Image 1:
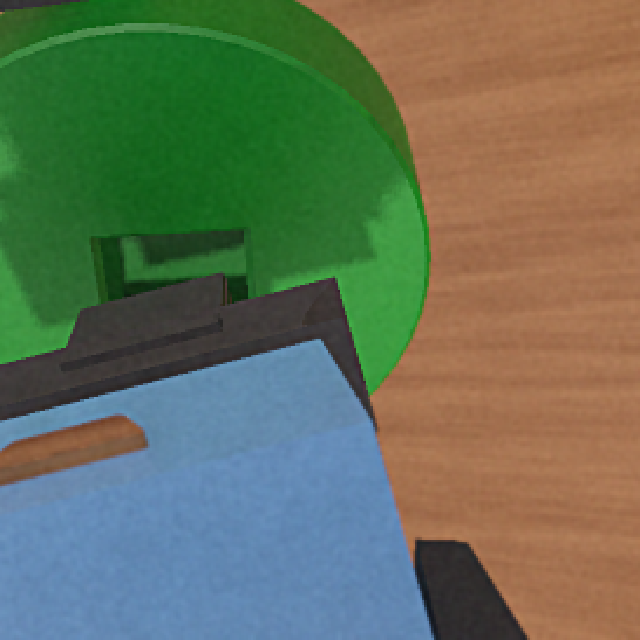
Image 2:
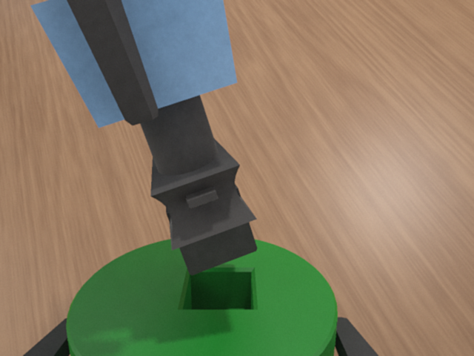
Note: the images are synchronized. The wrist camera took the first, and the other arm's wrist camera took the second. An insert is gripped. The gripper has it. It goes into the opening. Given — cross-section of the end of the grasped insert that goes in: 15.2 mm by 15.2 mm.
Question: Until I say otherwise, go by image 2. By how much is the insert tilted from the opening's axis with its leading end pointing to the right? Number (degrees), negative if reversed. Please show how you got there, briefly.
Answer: Leading end at (219, 249)
50 mm back along its center line: (140, 25)
If it were straight, that would be at (215, 12)
The difference has a component of 76.2 px to the left
At about 5.27 px/mm, that's 76.2 / 5.27 = 14.5 mm
Its back end leans asin(14.5 / 50) = 17° that way, so its leading end points to the right
So: +17
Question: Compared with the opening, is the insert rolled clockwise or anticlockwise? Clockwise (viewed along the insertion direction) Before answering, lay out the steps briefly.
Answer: Across its leading end, its midline runs from (189, 260) to (248, 238)
Matched to the opening, that would run from (189, 257) to (249, 240)
So it's rolled about 12° anticlockwise
So: anticlockwise
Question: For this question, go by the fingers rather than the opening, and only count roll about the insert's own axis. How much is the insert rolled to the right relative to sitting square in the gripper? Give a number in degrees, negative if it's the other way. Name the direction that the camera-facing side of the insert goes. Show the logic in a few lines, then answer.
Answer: Across its leading end, its midline runs from (189, 260) to (248, 238)
Square in the fingers, that would run from (189, 256) to (249, 242)
So it's rolled about 17° to the right
So: +17
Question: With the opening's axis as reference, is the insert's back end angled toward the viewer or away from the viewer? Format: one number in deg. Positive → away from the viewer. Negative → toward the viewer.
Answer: +2
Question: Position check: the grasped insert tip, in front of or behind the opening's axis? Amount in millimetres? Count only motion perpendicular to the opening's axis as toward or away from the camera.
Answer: 0.0 mm
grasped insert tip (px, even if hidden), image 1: (173, 355)
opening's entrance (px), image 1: (177, 297)
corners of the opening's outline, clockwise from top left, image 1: (98, 242), (243, 234), (253, 349), (115, 356)
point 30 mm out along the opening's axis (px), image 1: (160, 501)
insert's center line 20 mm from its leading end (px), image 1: (158, 444)
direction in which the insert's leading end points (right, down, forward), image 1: [0.02, -0.18, 0.98]
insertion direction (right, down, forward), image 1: [0.01, -0.45, 0.89]
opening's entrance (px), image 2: (219, 286)
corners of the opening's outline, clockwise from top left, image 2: (190, 269), (251, 269), (253, 307), (182, 307)
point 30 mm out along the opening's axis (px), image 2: (217, 164)
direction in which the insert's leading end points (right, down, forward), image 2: [0.29, 0.91, 0.29]
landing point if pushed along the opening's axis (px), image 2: (219, 286)
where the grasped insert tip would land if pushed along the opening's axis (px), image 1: (178, 297)
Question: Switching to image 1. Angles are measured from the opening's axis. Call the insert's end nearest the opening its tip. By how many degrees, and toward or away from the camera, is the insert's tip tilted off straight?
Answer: 17 degrees, away from the camera.
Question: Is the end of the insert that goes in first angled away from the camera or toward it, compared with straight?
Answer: away
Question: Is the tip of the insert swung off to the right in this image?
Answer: Yes.
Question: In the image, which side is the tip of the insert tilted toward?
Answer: Right
